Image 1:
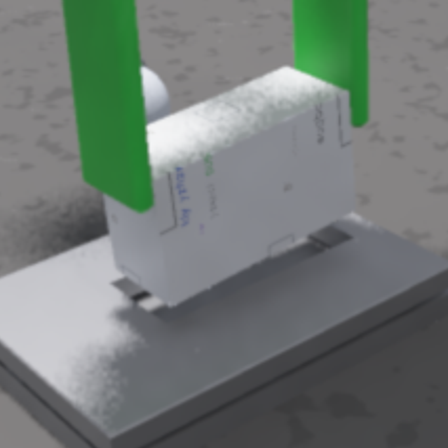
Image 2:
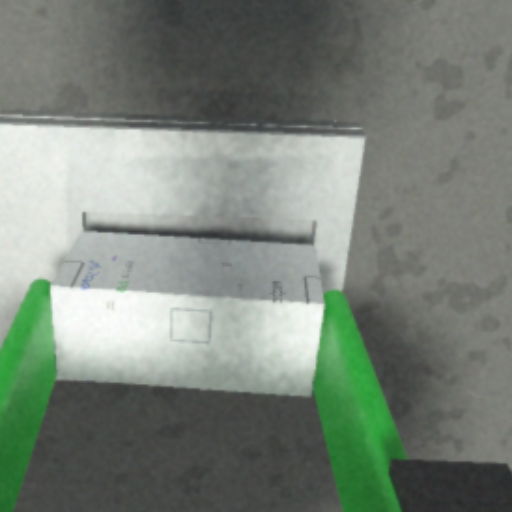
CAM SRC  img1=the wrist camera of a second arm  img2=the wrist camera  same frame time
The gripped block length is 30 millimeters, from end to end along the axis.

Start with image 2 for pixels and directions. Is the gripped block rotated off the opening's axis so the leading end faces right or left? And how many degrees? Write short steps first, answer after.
Leading end at (195, 280)
30 mm back along its center line: (184, 342)
If it were straight, that would be at (194, 342)
The difference has a component of 10.3 px left
At about 5.11 px/mm, that's 10.3 / 5.11 = 2.0 mm
Its rear end leans asin(2.0 / 30) = 4° that way, so its leading end points right
Answer: right, 4°
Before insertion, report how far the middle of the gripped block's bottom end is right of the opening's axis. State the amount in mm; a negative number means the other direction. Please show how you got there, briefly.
Leading end at (195, 280), opening at (197, 260)
Gap along the axis ≈ 6.2 mm
Pushed straight in, it lands at (195, 269)
Its miss has a component of 1.8 px left
Scale that way ≈ 4.27 px/mm
Offset = 1.8 / 4.27 = 0.4 mm
Answer: -0.4
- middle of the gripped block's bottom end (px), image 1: (238, 240)
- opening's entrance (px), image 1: (234, 259)
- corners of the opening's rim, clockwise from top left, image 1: (109, 283), (292, 205), (354, 237), (166, 323)
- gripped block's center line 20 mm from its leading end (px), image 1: (229, 161)
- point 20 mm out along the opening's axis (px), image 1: (230, 180)
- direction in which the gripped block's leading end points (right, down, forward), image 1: [0.11, 0.89, 0.45]
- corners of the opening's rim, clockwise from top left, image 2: (82, 211), (317, 220), (306, 307), (85, 299)
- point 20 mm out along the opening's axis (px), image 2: (197, 297)
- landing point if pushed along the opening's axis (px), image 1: (239, 264)
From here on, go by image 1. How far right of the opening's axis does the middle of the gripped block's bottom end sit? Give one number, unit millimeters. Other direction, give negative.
1.1
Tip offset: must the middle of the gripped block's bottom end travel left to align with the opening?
yes
